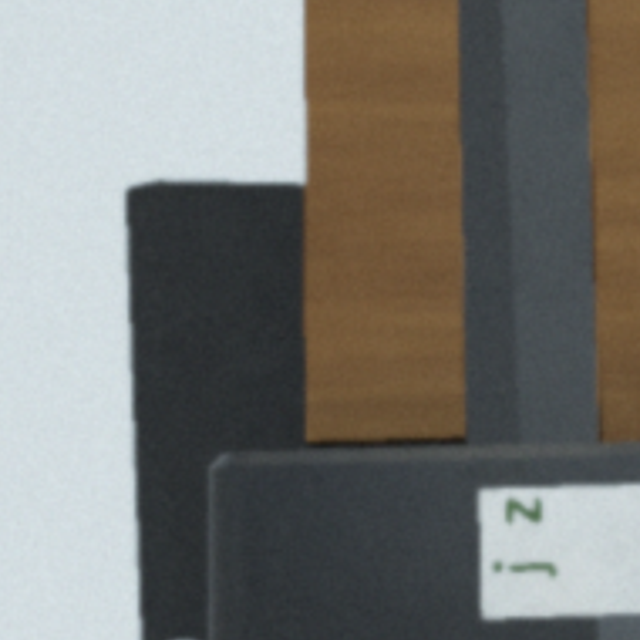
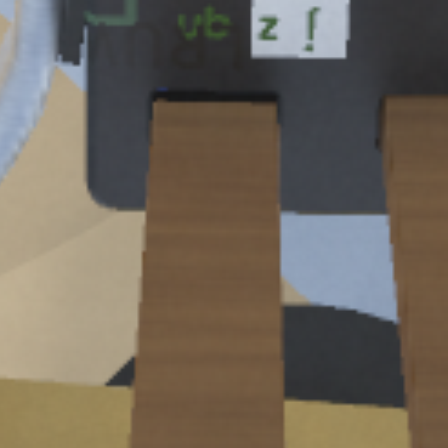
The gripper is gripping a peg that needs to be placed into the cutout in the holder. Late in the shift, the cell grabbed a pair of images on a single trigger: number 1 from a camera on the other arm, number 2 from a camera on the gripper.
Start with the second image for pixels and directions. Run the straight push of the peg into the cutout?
Yes. It's lined up and straight, so slide it straight in.
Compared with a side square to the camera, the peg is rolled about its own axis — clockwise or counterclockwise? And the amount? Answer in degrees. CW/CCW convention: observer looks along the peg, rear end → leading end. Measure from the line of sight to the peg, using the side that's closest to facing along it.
0 degrees
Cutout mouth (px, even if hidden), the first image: (387, 461)
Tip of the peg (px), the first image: (387, 442)
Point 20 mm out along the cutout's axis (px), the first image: (384, 160)
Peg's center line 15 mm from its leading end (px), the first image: (384, 216)
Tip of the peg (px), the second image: (214, 127)
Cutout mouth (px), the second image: (214, 119)
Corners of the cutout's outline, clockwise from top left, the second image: (152, 92), (278, 95), (276, 147), (151, 144)
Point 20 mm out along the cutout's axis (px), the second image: (211, 250)
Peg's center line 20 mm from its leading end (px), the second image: (211, 258)
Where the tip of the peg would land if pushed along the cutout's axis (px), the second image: (214, 119)
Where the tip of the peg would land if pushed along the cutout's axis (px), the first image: (387, 461)
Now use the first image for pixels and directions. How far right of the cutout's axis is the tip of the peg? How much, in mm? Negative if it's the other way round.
0
